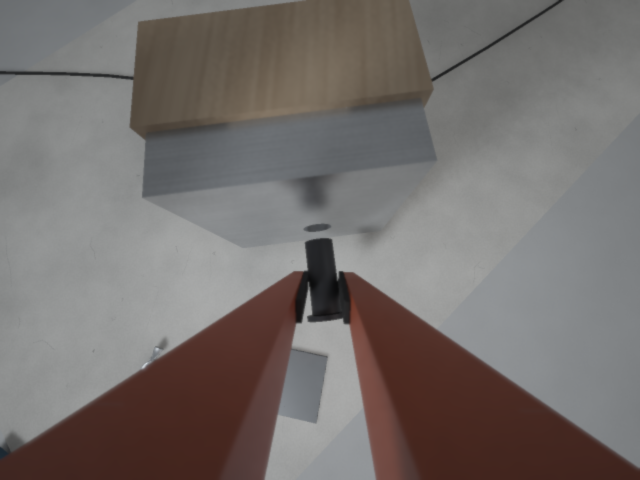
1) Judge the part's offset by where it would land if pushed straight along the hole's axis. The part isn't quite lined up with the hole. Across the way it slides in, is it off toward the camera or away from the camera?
toward

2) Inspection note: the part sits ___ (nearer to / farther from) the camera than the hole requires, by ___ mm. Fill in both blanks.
Nearer to, 8.2 mm

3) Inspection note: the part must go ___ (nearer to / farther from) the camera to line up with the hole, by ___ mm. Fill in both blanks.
Farther from, 8.2 mm
